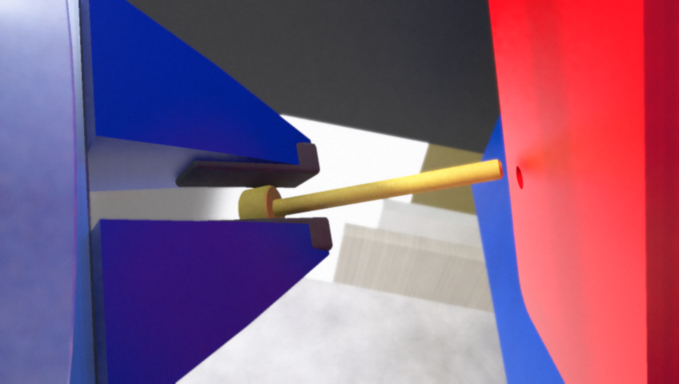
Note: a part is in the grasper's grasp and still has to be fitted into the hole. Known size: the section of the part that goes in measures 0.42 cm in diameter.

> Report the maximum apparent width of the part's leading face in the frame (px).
14 px
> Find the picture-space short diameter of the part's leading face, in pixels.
1 px
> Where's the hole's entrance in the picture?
(519, 177)
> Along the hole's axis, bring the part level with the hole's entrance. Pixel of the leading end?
(511, 166)
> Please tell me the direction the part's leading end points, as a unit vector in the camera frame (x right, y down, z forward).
[0.95, -0.17, -0.26]
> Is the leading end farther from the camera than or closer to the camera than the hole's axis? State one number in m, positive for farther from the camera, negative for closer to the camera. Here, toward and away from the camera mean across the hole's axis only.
+0.005
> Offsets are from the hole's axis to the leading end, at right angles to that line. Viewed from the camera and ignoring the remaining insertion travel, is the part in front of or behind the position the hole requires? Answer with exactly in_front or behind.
behind
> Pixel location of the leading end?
(501, 168)
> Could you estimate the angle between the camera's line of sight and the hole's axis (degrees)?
77 degrees
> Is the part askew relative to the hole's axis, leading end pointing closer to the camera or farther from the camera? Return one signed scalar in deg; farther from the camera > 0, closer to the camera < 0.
-8
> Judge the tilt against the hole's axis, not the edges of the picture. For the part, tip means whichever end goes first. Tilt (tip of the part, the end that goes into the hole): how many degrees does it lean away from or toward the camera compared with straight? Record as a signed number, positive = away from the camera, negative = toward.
-8°
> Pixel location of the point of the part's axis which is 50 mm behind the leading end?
(279, 207)
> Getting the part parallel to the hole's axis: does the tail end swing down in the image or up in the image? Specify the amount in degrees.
down, 1 degree
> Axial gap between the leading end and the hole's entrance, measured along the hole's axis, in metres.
0.002 m
